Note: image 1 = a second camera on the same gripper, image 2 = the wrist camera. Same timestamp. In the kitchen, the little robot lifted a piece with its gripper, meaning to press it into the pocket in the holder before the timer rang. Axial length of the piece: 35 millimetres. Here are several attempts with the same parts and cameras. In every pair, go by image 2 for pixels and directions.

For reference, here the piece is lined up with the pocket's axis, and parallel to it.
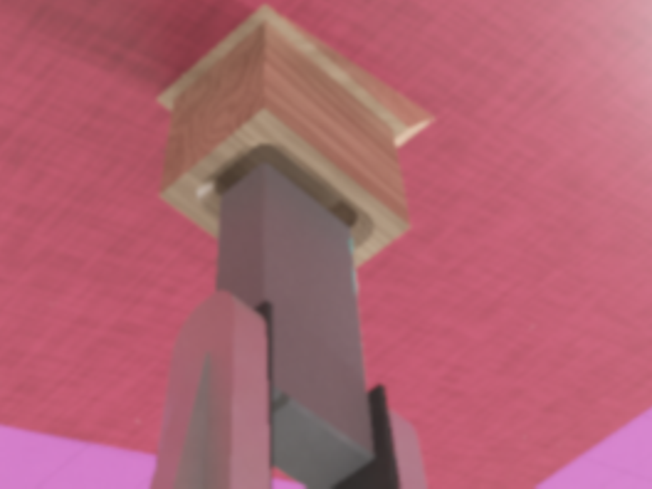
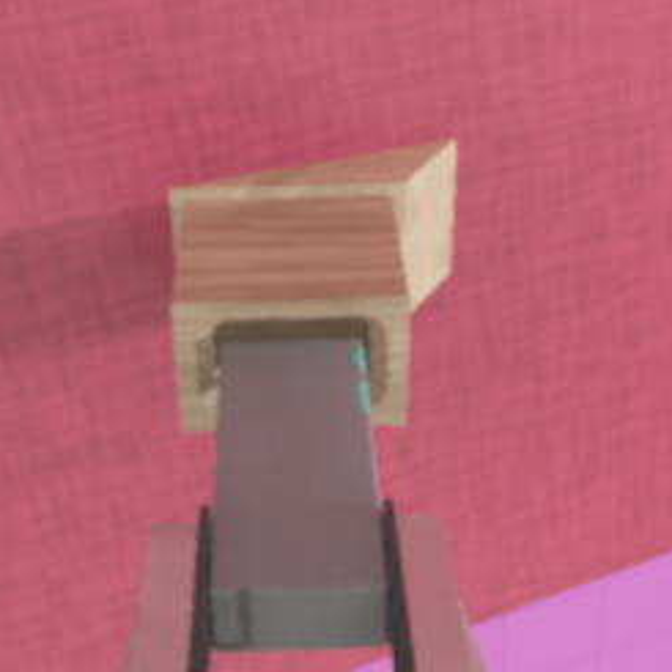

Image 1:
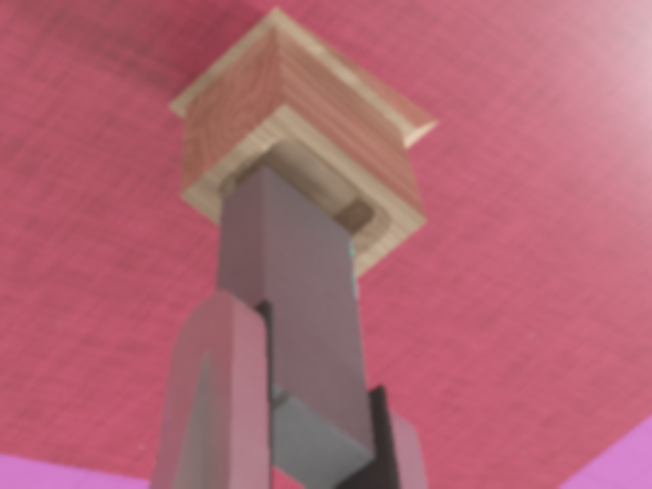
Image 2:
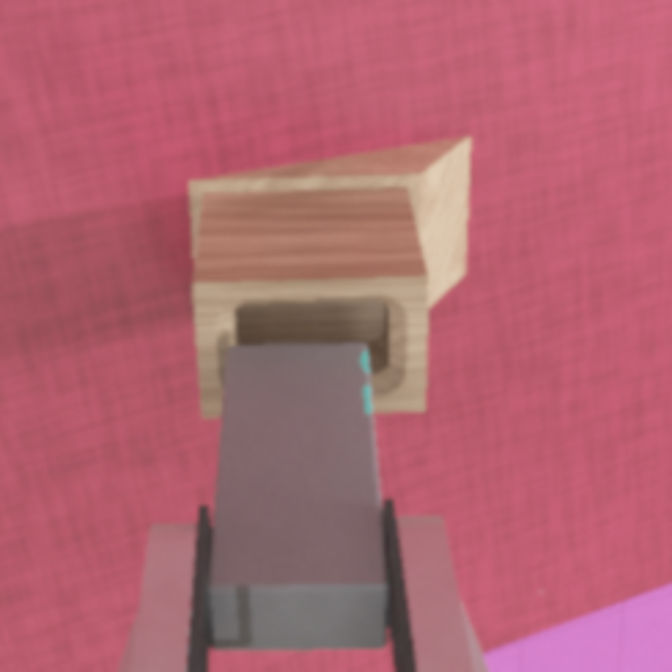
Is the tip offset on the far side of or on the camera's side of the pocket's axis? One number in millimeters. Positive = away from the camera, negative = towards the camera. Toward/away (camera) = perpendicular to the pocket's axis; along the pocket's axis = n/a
+2
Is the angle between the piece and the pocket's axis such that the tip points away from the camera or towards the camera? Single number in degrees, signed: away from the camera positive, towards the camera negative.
-2.4
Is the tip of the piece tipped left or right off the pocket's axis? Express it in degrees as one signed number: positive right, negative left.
+1.3
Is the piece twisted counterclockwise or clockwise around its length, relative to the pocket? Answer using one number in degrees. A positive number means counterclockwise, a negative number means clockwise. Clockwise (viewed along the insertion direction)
0.0

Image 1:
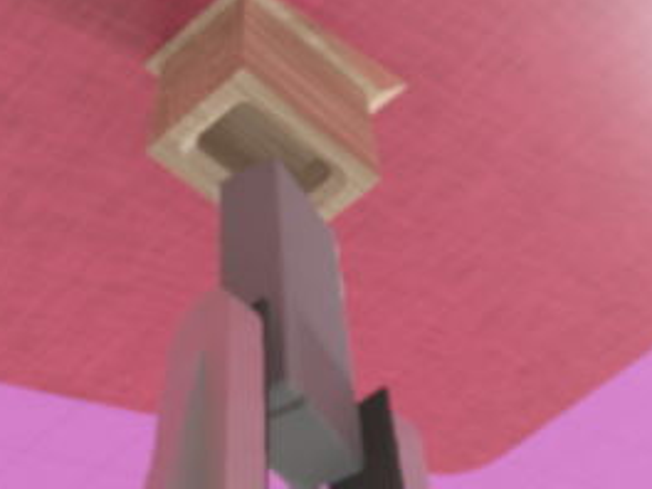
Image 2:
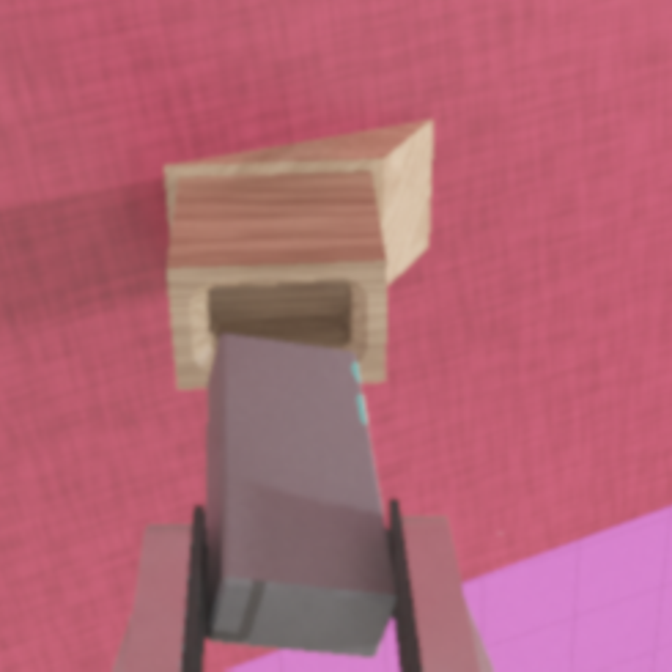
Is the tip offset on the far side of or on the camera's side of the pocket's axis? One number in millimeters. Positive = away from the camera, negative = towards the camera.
-3
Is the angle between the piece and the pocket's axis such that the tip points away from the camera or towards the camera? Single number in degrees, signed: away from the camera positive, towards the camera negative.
+0.3
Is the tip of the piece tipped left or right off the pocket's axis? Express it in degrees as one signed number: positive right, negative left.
-2.2
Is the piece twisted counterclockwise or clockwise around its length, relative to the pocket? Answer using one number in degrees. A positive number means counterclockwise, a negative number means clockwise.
-14.7

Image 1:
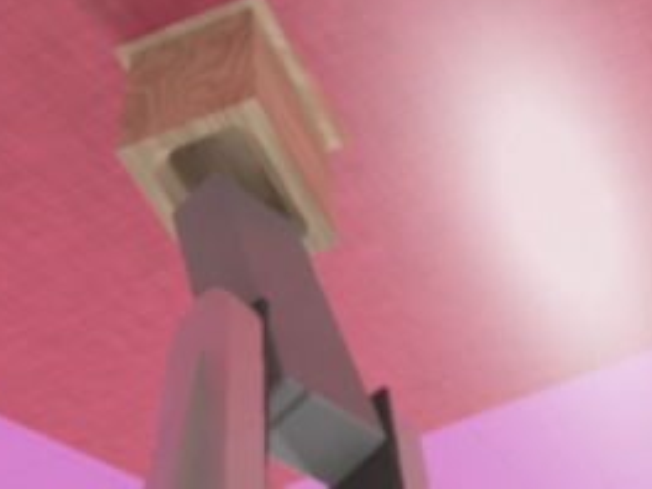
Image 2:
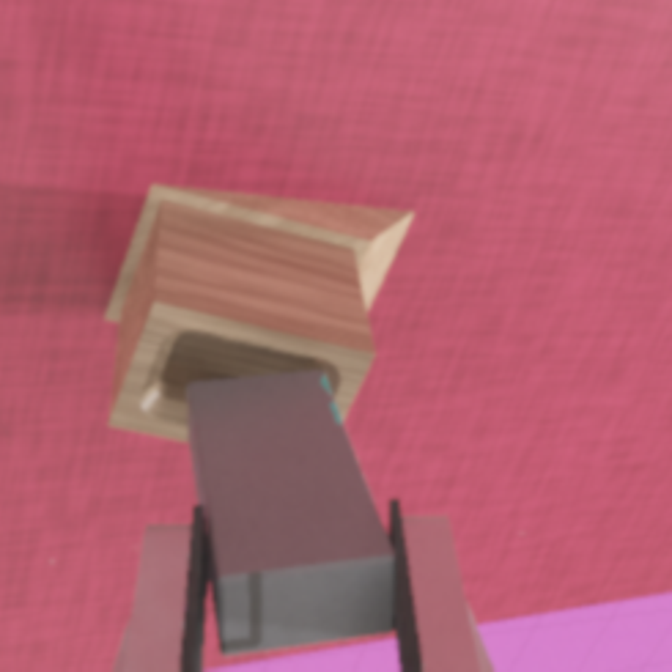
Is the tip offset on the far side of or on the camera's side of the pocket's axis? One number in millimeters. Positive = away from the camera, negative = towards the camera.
+1
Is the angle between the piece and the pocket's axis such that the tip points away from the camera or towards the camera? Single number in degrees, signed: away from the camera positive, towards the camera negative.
+11.7
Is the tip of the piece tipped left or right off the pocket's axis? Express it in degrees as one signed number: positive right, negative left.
-6.5
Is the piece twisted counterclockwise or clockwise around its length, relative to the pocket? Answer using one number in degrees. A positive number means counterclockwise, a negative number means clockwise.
+18.4

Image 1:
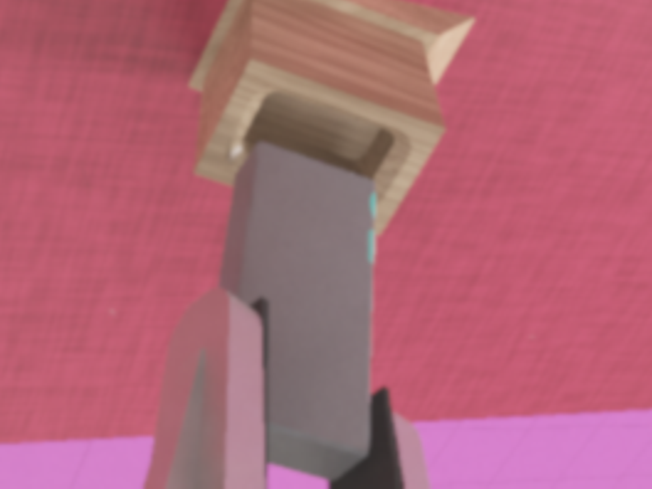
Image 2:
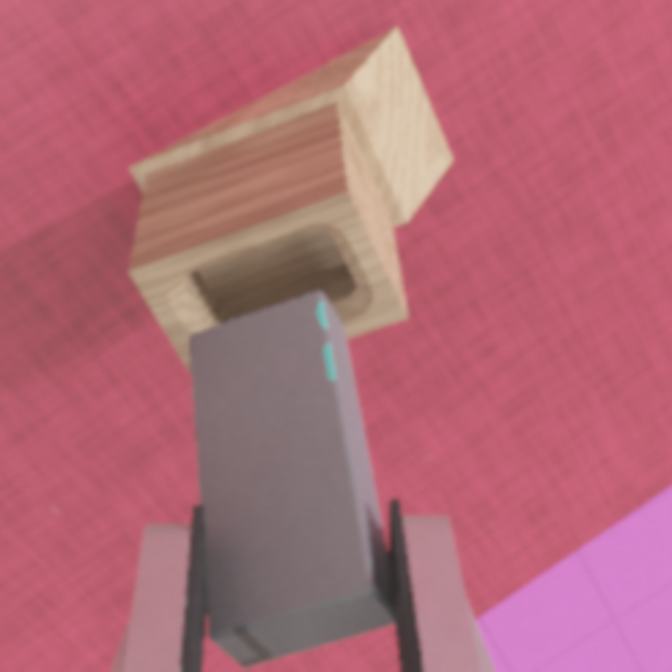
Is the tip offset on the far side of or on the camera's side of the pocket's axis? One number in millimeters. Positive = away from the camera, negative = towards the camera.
+2
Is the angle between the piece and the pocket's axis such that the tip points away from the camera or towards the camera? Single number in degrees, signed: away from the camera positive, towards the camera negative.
-14.2
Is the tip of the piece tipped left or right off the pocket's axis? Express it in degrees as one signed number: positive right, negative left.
-6.2
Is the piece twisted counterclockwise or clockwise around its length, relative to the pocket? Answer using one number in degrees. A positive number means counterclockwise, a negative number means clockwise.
-0.9
